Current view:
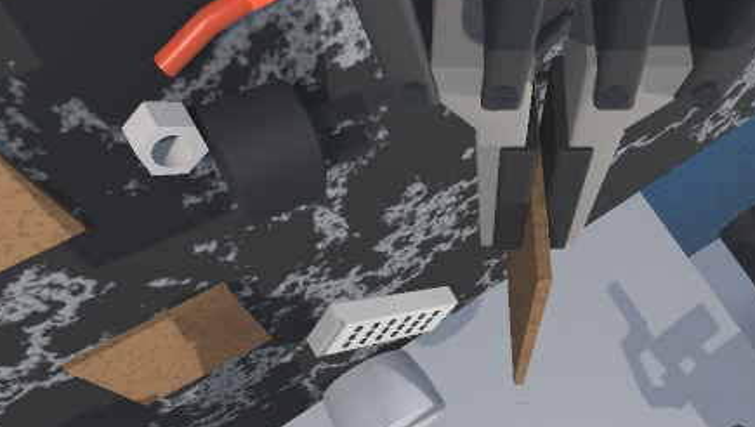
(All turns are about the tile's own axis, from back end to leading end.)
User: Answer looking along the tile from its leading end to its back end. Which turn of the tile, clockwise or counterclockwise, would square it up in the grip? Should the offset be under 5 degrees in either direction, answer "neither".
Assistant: neither
